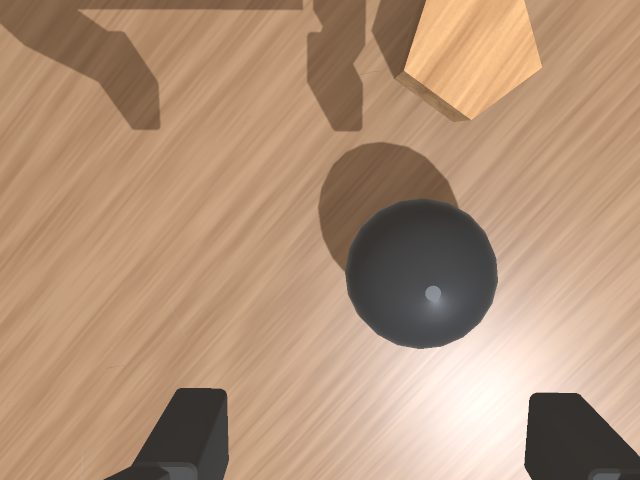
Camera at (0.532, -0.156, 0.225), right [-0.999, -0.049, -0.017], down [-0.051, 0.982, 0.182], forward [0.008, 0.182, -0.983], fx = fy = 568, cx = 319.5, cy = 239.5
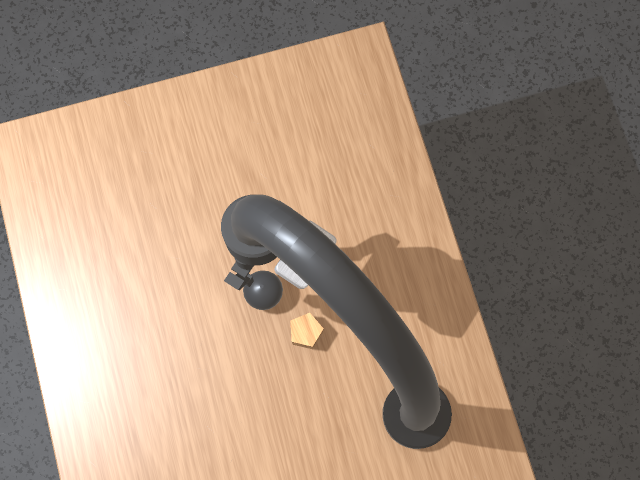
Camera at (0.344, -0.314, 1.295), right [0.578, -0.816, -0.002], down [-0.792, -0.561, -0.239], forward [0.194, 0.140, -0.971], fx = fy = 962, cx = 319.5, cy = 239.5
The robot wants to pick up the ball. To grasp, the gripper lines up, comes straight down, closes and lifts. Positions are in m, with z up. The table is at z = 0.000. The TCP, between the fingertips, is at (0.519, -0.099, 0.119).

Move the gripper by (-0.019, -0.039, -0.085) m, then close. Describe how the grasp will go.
It slips out as the fingers close.
